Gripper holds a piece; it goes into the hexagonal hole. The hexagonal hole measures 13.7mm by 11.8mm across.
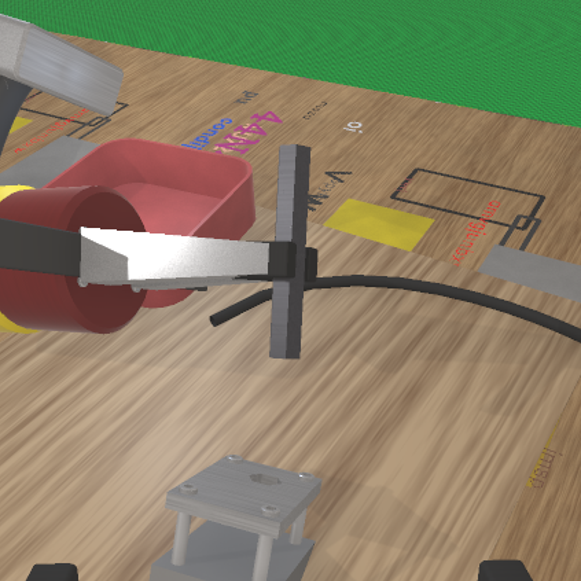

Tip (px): (284, 358)
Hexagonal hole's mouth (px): (265, 479)
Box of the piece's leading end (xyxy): [269, 357, 299, 359]
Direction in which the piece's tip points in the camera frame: [-0.05, 1.00, 0.08]
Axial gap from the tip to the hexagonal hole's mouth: 48.7 mm
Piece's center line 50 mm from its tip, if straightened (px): (306, 222)
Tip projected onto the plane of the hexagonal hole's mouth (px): (264, 482)

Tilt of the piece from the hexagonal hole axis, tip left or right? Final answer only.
Right

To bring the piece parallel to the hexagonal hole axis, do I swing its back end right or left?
Right

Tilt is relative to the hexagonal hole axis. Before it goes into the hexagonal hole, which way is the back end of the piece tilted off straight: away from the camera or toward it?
The back end is tilted 6° away from the camera.

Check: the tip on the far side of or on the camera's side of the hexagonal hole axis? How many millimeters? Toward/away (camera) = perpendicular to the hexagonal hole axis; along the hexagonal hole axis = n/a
Camera's side, 3.5 mm
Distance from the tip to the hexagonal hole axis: 3.5 mm
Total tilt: 9 degrees
